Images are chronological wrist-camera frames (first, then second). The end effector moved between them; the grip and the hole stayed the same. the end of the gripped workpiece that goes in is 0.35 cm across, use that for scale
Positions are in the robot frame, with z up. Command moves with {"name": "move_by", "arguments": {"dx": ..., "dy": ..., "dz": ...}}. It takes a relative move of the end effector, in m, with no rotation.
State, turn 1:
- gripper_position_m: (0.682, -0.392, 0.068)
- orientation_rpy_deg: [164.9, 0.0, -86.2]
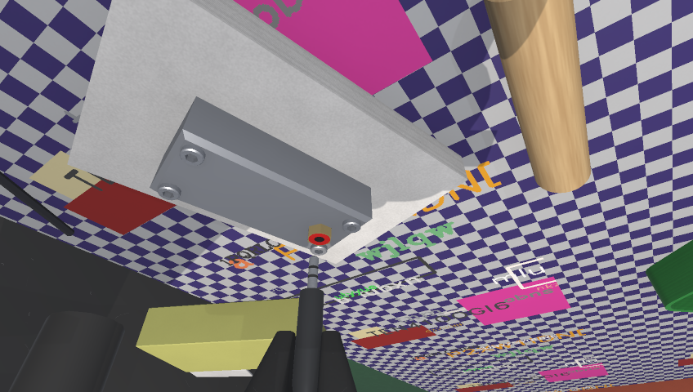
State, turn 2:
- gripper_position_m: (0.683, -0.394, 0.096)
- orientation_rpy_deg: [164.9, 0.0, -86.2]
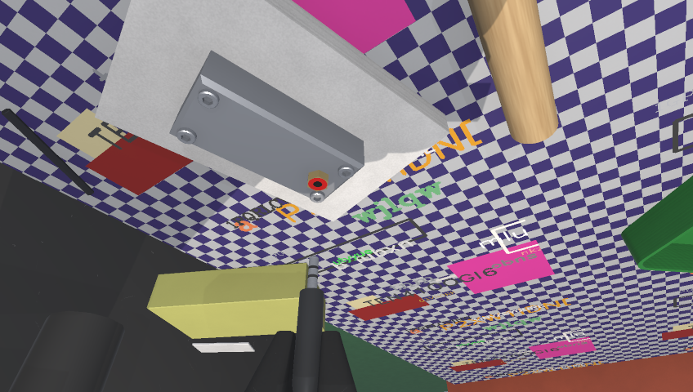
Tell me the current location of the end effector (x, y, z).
(0.683, -0.394, 0.096)
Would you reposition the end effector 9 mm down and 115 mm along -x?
{"name": "move_by", "arguments": {"dx": -0.115, "dy": 0.000, "dz": -0.009}}
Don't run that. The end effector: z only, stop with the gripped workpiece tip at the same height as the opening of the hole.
{"name": "move_by", "arguments": {"dx": 0.000, "dy": 0.000, "dz": -0.033}}
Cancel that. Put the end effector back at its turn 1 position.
{"name": "move_by", "arguments": {"dx": -0.001, "dy": 0.002, "dz": -0.028}}
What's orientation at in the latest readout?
[164.9, 0.0, -86.2]
